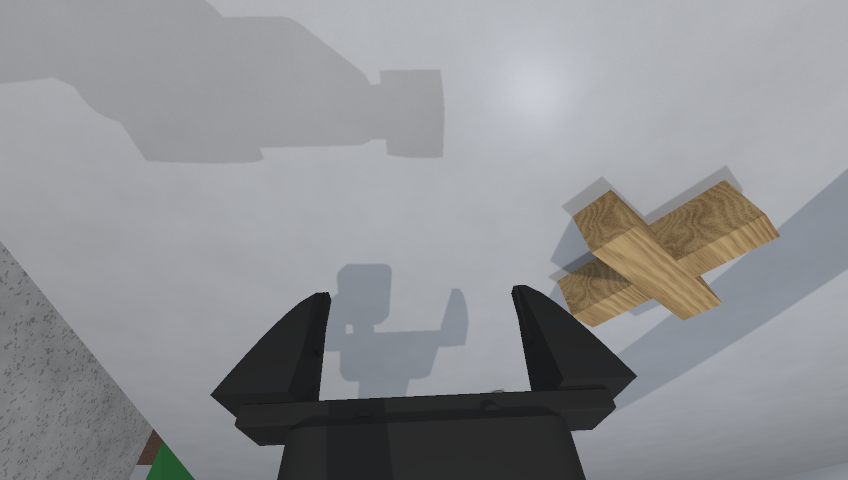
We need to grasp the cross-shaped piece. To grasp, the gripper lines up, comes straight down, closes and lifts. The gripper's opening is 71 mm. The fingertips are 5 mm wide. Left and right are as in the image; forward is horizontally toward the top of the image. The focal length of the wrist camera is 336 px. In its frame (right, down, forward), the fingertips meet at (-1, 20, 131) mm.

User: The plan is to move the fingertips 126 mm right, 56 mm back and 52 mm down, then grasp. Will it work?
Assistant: No.
